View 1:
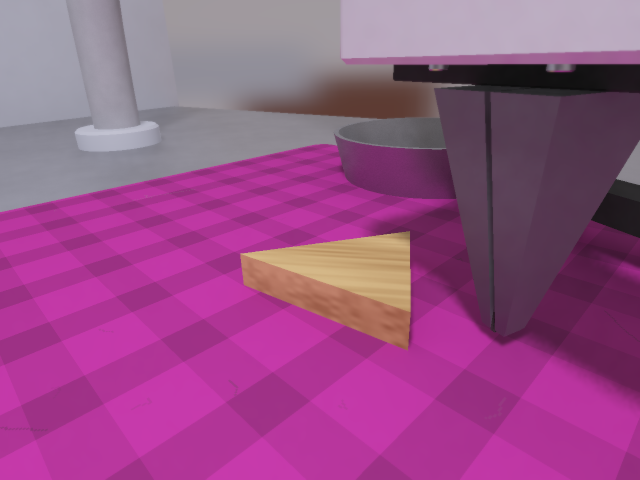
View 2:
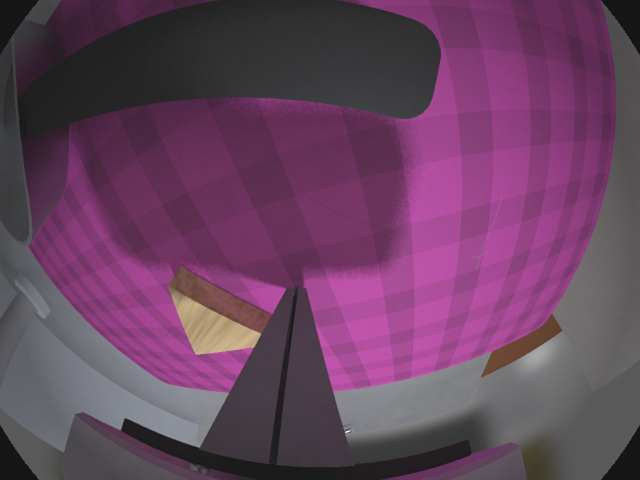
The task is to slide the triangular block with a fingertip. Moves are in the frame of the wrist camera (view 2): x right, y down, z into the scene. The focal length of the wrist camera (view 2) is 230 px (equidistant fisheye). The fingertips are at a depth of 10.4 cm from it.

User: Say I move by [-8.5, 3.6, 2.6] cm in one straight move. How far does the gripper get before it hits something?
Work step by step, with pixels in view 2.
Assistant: Path of the gripper's tip: [297, 293] to [180, 328]
Height above the table: 0.5 cm to 0.5 cm
After 2.4 cm, a finger hits the triangular block at [245, 327].
Answer: About 2.4 cm

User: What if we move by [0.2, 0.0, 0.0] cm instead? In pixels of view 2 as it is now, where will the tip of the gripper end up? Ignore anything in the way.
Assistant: [301, 293]
